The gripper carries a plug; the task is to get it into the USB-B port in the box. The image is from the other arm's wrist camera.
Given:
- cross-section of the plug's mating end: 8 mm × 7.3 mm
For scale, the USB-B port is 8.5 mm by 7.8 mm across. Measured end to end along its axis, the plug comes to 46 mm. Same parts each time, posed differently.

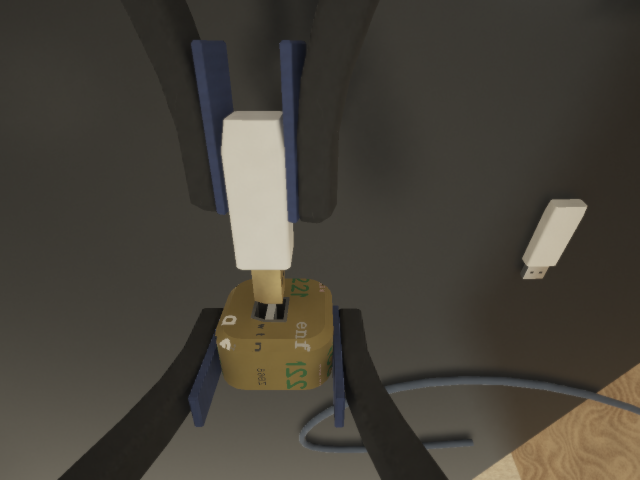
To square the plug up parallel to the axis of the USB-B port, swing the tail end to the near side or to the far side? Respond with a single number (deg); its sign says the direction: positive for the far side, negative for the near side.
0

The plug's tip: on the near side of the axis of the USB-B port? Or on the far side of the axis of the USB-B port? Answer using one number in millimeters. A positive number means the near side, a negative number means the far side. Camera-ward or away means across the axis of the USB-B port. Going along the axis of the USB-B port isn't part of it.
0

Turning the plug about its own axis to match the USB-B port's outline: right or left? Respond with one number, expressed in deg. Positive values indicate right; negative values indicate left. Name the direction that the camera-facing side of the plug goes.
0

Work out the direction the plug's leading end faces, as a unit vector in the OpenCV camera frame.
[0.00, 0.88, 0.48]

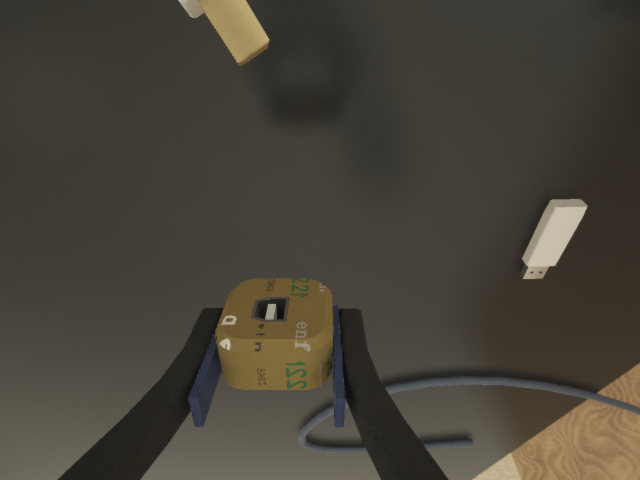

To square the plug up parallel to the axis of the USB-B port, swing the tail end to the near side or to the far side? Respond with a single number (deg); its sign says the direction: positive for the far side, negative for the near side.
-8

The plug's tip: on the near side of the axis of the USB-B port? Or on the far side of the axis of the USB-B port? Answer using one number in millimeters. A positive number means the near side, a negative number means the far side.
-5

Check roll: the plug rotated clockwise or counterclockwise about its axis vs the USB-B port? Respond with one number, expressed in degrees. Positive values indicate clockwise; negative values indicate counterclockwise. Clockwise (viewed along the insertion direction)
-12

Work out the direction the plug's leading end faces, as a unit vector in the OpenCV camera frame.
[0.53, 0.75, 0.39]

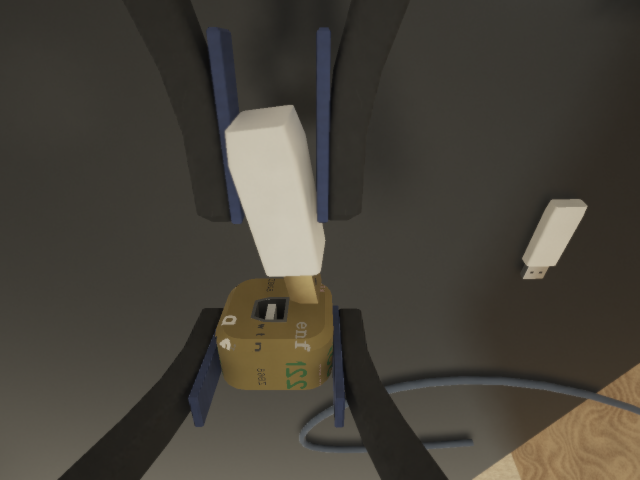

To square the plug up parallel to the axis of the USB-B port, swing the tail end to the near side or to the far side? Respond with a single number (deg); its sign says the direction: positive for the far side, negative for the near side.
+8

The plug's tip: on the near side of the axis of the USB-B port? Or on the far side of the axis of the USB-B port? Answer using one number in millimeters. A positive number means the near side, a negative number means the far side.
+3

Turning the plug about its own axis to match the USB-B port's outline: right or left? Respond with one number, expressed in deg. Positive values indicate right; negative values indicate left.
+7

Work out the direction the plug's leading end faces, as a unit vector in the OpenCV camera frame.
[0.15, 0.78, 0.61]

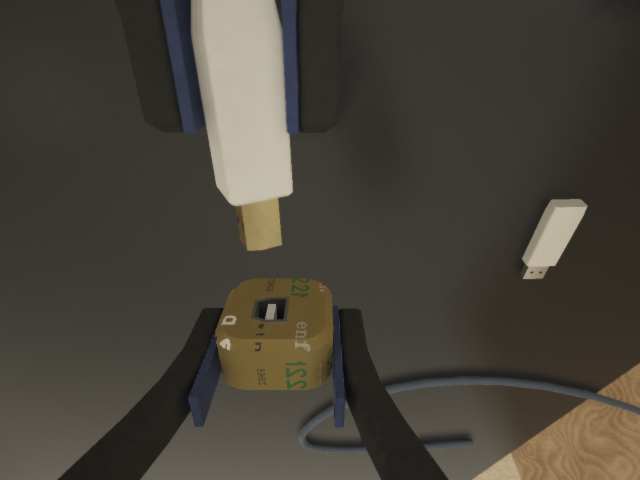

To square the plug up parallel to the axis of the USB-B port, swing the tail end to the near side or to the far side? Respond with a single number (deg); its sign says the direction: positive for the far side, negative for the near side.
-1

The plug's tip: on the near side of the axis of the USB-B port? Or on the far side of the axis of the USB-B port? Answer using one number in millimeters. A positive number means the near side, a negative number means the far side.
+7

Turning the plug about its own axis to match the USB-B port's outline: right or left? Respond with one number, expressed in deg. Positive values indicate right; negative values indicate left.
-27

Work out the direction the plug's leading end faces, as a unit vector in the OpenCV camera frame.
[0.02, 0.88, 0.48]

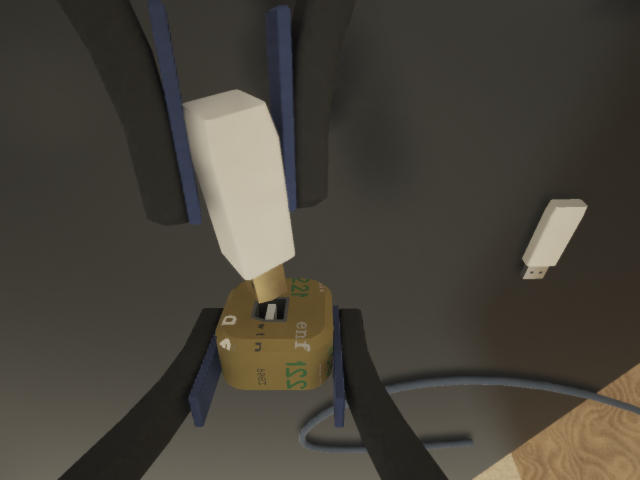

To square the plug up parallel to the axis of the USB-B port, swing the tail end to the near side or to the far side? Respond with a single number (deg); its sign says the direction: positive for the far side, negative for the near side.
+10

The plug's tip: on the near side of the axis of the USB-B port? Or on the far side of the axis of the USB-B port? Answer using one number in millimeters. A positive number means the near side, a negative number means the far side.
+4

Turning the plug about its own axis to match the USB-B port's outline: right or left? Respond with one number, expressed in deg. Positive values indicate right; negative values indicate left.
-37

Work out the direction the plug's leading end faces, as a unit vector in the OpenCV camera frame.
[0.06, 0.76, 0.64]

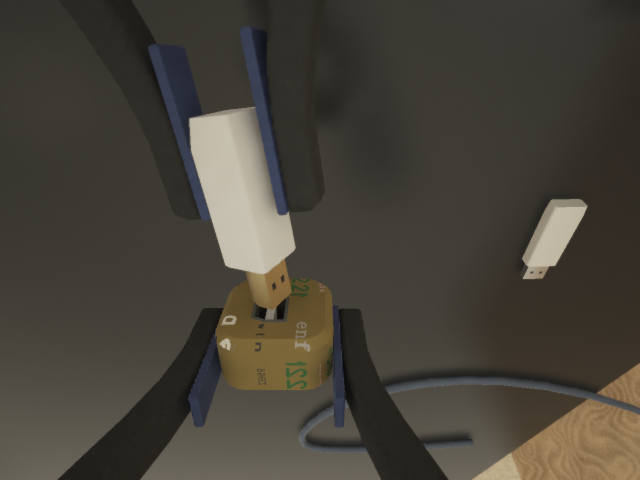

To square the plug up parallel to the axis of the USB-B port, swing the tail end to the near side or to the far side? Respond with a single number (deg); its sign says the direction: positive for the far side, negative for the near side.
-5

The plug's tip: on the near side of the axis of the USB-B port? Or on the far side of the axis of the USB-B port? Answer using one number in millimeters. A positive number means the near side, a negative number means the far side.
+3

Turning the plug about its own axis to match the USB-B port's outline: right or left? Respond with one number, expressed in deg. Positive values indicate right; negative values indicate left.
+30

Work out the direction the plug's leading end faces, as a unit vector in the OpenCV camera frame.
[0.14, 0.89, 0.43]

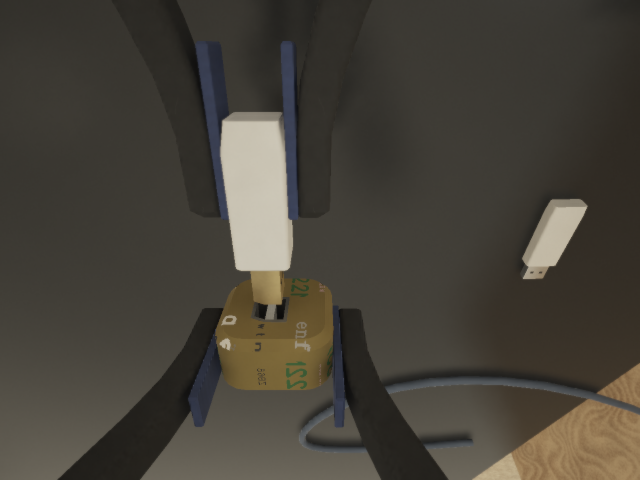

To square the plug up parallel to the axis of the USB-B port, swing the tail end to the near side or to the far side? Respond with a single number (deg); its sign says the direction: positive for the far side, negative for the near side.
0

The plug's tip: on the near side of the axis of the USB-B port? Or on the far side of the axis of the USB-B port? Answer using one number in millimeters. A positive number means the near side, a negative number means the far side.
0

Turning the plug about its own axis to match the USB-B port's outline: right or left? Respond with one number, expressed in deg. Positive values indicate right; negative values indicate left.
0

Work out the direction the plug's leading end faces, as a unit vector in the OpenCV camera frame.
[0.00, 0.87, 0.49]

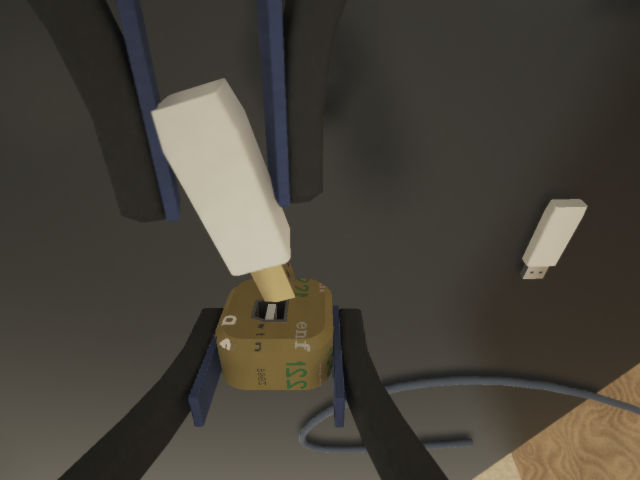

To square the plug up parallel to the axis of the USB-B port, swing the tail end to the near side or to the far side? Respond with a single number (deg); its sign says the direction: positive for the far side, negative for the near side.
+5

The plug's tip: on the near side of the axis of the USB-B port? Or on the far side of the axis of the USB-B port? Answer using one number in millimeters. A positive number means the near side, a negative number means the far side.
+8

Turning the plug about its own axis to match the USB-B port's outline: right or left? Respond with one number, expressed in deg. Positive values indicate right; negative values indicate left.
-4

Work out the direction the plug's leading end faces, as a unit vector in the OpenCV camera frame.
[0.25, 0.77, 0.58]
